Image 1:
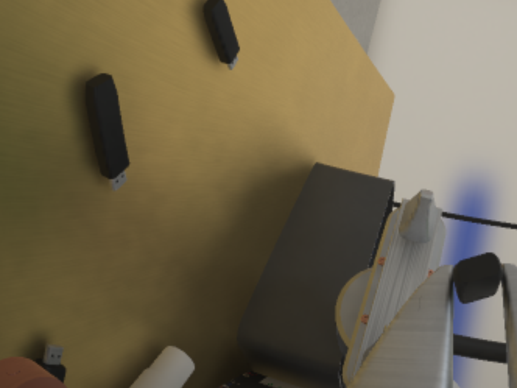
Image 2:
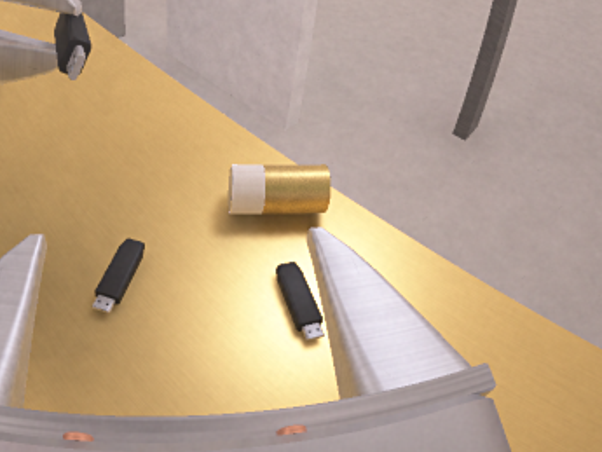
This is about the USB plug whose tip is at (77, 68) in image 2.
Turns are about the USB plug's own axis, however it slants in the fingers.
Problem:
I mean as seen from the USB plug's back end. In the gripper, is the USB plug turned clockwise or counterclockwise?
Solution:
counterclockwise
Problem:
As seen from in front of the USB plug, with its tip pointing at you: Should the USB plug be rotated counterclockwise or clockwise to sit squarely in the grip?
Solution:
counterclockwise
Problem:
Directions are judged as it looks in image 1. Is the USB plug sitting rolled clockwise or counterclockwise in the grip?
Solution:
counterclockwise
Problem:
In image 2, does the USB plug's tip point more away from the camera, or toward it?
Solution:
toward
